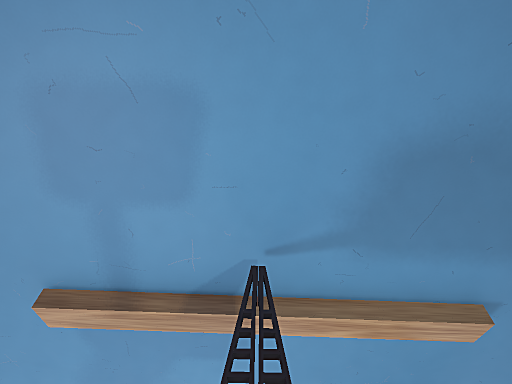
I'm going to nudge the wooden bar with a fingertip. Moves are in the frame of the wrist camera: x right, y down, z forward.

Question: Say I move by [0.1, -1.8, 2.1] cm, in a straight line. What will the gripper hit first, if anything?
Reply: The table
